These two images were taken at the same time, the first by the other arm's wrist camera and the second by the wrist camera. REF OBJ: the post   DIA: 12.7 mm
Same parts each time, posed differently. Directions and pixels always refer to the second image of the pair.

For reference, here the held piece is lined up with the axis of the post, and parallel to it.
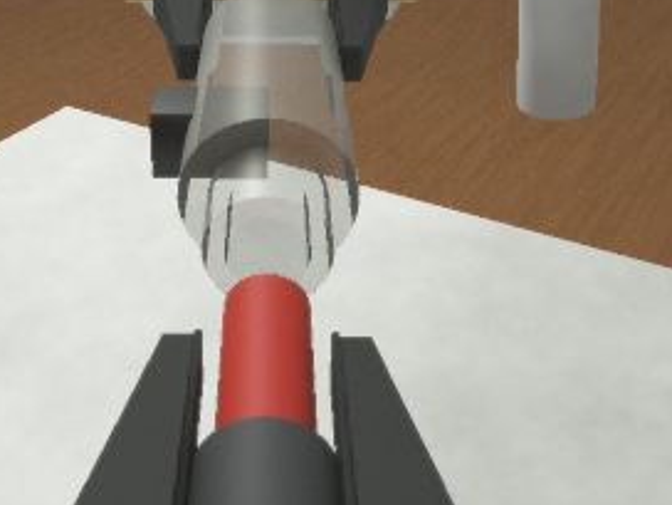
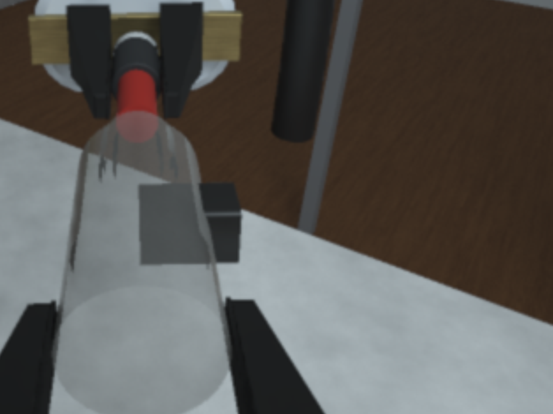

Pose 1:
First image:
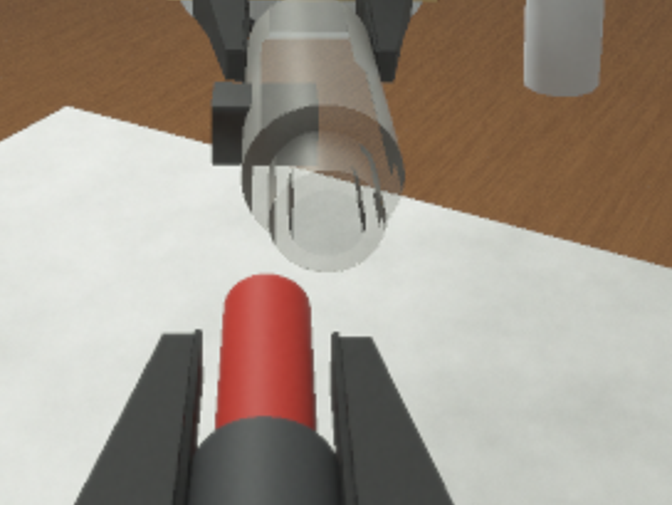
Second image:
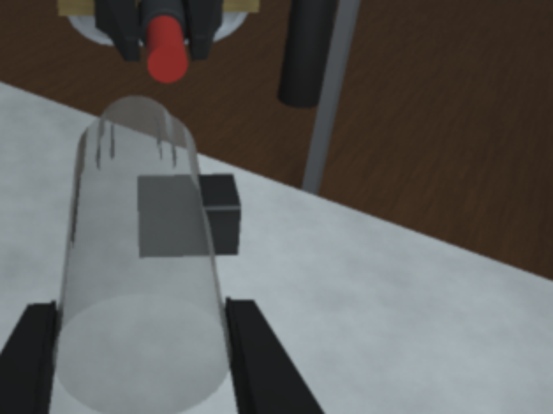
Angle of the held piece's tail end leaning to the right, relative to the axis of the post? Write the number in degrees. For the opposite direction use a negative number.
0

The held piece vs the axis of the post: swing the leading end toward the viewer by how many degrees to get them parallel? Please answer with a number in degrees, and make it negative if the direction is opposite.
-2

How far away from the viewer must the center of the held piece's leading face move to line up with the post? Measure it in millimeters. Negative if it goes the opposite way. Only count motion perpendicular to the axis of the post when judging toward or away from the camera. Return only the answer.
-5.7

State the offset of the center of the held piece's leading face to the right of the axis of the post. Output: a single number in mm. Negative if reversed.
-10.9

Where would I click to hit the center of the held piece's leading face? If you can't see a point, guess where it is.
(135, 128)
